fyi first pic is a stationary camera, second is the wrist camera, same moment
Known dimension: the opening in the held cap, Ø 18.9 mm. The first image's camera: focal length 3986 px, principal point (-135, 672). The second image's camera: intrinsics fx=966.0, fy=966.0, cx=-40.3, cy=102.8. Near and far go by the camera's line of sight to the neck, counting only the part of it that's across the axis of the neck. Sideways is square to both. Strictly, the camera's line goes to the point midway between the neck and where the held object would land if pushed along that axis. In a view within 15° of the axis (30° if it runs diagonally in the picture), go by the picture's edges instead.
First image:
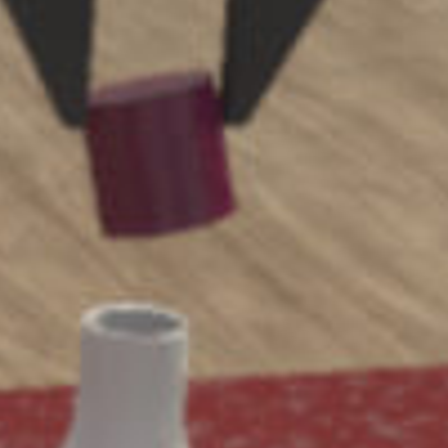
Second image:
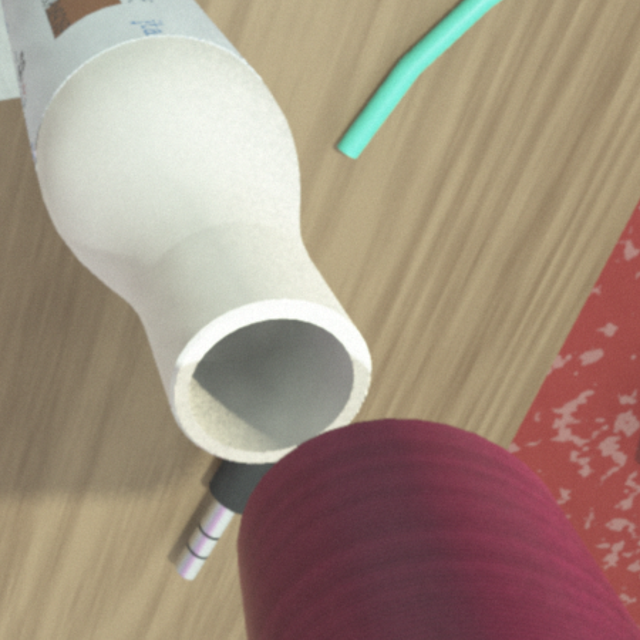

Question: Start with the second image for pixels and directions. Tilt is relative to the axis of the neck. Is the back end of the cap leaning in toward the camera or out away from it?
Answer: toward

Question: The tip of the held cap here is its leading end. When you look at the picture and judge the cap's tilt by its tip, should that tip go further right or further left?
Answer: The tip should go further left.

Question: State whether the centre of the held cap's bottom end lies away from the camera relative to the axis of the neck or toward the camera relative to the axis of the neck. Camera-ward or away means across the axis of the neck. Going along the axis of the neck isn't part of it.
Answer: Away

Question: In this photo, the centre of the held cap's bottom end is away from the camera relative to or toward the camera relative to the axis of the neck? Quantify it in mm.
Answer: Away, 3.1 mm
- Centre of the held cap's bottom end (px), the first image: (169, 222)
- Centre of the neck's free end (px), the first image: (136, 321)
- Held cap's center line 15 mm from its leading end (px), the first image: (153, 134)
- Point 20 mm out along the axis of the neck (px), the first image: (144, 207)
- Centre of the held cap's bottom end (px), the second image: (398, 557)
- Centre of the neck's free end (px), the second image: (271, 387)
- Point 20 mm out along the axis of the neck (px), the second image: (360, 570)
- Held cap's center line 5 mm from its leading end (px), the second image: (416, 606)
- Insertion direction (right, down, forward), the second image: [-0.02, -0.38, 0.92]
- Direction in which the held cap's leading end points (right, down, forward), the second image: [0.19, -0.22, 0.96]
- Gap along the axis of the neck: 17.7 mm
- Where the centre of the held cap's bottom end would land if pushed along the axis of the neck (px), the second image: (313, 398)
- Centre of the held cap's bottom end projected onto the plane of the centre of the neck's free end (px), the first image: (161, 323)
